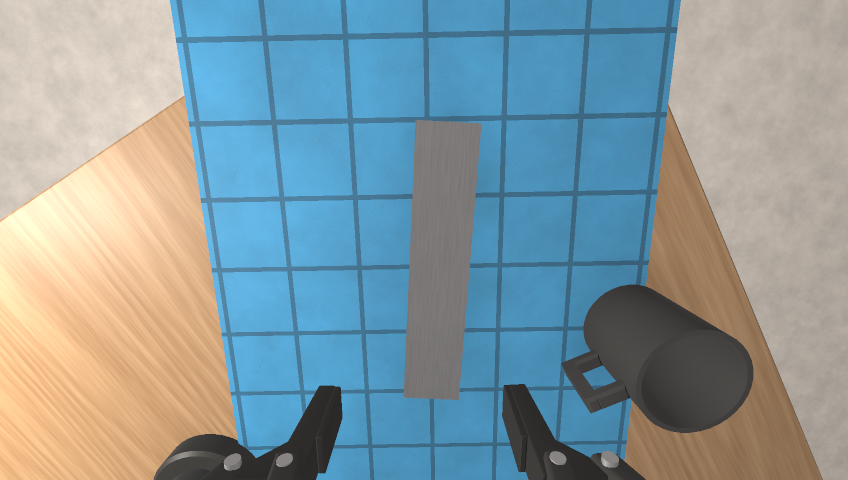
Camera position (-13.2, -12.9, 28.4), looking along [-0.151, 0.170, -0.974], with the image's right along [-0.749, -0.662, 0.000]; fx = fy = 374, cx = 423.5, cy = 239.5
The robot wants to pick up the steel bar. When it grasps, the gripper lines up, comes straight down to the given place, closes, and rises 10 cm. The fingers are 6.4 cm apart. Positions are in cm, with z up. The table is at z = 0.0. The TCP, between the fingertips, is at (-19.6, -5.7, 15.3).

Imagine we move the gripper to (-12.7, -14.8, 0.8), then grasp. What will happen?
It swings in the fingers, since they grip too far from its center of mass.

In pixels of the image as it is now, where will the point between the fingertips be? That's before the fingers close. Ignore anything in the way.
(436, 127)
